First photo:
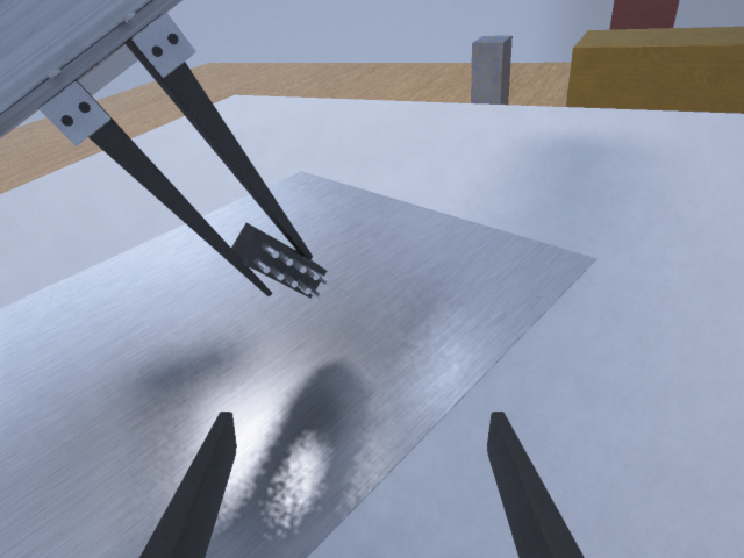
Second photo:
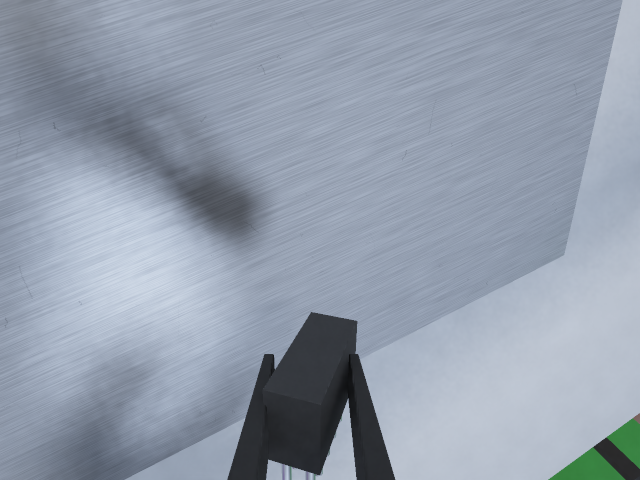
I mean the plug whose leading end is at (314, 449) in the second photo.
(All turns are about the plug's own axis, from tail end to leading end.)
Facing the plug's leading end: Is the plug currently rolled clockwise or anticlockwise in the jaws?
Anticlockwise
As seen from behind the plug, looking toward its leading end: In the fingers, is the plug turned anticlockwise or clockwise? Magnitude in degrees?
19° clockwise
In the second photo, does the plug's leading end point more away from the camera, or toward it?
Away
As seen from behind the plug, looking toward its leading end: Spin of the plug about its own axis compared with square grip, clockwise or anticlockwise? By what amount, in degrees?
19° clockwise
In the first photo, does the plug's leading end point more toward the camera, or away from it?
Toward
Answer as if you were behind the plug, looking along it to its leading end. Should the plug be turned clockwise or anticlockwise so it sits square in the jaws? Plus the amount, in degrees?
19° anticlockwise
